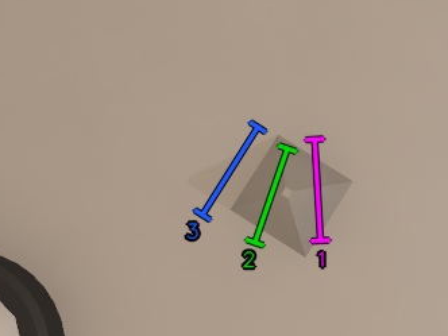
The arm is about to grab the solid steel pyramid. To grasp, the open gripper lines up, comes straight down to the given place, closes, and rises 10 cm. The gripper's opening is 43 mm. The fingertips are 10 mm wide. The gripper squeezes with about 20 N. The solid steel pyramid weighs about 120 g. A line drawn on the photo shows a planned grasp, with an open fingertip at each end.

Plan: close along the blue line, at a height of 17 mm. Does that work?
No
